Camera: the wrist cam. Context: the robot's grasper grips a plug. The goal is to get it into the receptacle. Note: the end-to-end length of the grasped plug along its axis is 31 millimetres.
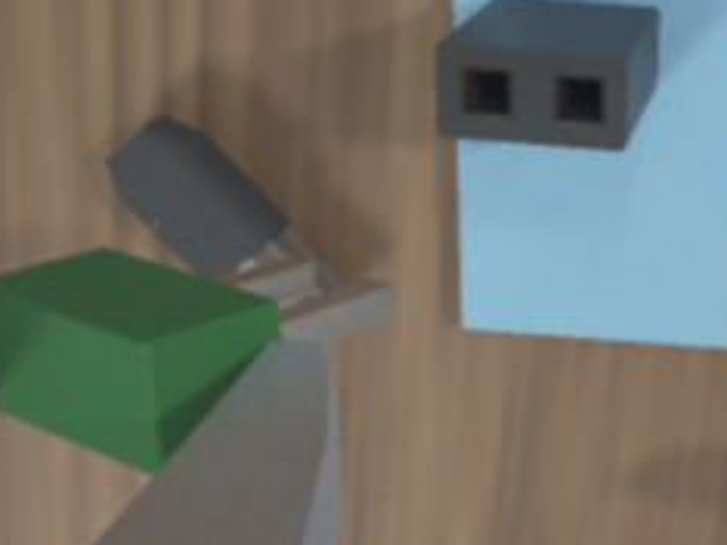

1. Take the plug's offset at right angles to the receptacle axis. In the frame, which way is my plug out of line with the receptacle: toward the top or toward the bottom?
bottom
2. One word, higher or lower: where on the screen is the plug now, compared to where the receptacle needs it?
lower
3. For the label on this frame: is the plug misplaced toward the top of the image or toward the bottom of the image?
Bottom
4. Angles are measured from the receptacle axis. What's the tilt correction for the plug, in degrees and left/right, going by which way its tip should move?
30° left
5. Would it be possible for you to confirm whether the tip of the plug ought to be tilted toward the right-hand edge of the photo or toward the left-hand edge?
It ought to be tilted toward the left-hand edge.
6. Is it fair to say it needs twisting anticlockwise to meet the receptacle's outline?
No
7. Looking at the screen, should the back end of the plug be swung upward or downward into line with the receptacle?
downward
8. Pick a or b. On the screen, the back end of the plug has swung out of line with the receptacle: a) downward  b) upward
b
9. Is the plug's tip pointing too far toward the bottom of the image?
Yes
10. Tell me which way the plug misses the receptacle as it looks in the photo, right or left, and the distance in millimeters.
Left, 13.0 millimeters
